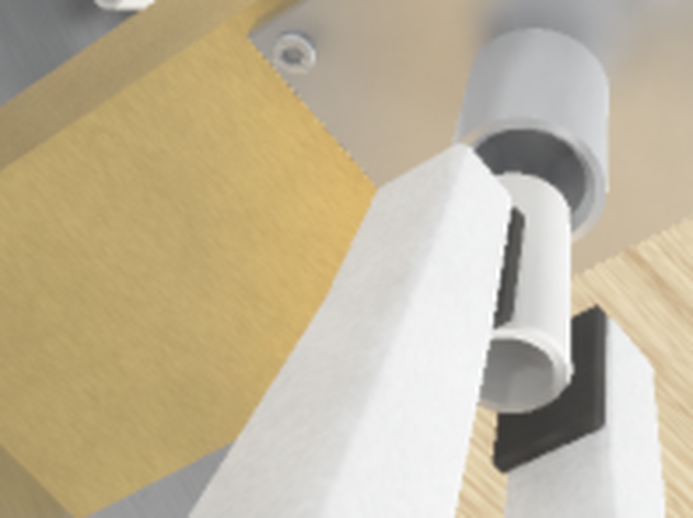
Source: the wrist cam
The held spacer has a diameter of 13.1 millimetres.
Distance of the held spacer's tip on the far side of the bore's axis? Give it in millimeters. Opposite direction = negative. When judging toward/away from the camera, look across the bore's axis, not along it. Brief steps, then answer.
Leading end at (515, 215), bore at (525, 186)
Gap along the axis ≈ 5.1 mm
Pushed straight in, it lands at (519, 187)
Its miss has a component of 1.6 px farther from the camera
Scale that way ≈ 6.67 px/mm
Offset = 1.6 / 6.67 = 0.2 mm
=> 0.2
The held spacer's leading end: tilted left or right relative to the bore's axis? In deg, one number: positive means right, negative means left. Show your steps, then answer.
Leading end at (515, 215)
20 mm back along its center line: (507, 365)
If it were straight, that would be at (496, 351)
The difference has a component of 13.5 px right
At about 9.79 px/mm, that's 13.5 / 9.79 = 1.4 mm
Its back end leans asin(1.4 / 20) = 4° that way, so its leading end points left
=> -4
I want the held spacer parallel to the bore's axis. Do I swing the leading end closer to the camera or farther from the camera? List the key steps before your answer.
Leading end at (515, 215)
20 mm back along its center line: (507, 365)
If it were straight, that would be at (496, 351)
The difference has a component of 13.2 px farther from the camera
At about 7.59 px/mm, that's 13.2 / 7.59 = 1.7 mm
Its back end leans asin(1.7 / 20) = 5° that way, so its leading end points closer to the camera
=> farther
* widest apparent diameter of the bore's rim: 121 px
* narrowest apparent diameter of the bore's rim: 100 px
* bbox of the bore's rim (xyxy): [465, 135, 585, 236]
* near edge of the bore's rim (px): (532, 135)
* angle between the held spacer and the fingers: 6 deg
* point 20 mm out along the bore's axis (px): (508, 311)
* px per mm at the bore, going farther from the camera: 6.7
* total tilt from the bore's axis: 6 deg
